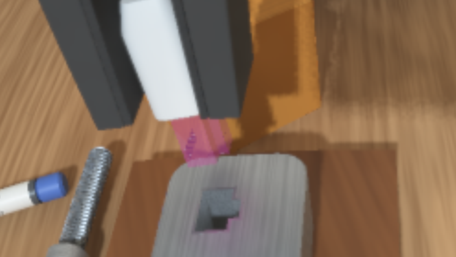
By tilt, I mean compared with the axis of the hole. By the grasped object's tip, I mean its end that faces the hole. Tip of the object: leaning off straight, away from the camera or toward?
Toward
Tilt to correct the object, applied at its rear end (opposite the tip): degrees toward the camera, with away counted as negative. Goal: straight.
6°
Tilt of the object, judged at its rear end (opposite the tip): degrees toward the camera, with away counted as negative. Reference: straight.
-6°
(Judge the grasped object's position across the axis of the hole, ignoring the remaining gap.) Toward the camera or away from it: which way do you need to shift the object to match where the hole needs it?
Toward
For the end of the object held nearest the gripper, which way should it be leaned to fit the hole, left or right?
right
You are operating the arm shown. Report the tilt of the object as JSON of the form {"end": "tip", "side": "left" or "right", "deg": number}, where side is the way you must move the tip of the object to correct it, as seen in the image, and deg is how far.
{"end": "tip", "side": "left", "deg": 4}
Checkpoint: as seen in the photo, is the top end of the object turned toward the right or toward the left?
left
